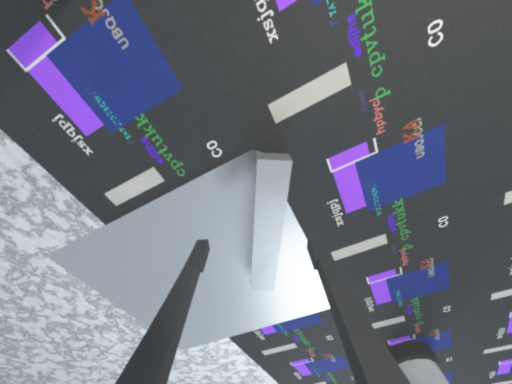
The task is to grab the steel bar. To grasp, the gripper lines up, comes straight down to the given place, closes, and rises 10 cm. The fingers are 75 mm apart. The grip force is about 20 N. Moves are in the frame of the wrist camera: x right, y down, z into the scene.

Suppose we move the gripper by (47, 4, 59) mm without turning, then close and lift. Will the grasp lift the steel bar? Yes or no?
No
